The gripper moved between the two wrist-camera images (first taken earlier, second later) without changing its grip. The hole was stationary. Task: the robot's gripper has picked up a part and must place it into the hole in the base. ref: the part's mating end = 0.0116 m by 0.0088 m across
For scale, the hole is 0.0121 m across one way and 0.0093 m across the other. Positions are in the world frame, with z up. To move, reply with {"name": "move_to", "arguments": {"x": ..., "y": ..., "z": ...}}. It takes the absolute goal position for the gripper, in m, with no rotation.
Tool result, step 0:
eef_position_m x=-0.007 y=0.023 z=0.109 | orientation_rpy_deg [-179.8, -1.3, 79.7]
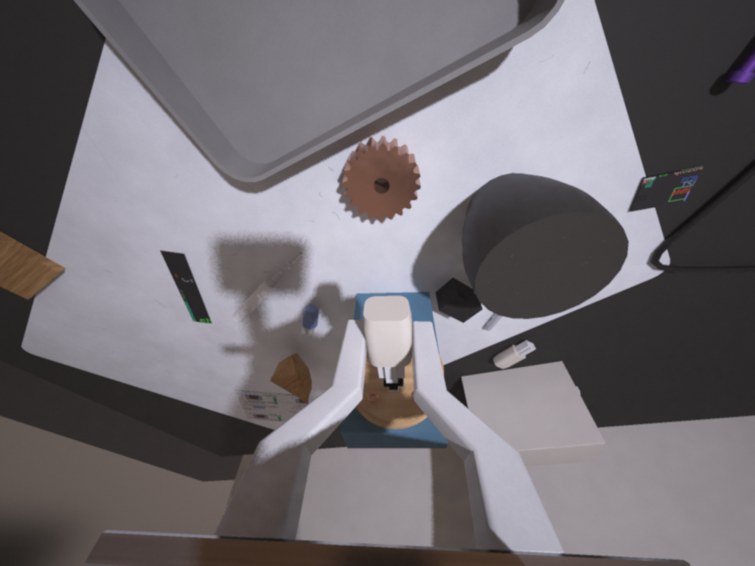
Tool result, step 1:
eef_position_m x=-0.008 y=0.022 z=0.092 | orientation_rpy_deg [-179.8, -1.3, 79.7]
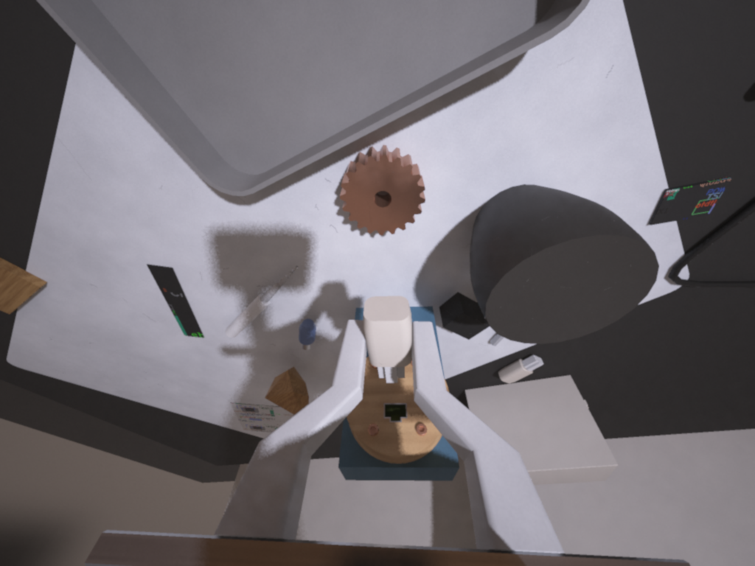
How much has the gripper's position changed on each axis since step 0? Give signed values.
x=-0.001 y=-0.001 z=-0.017
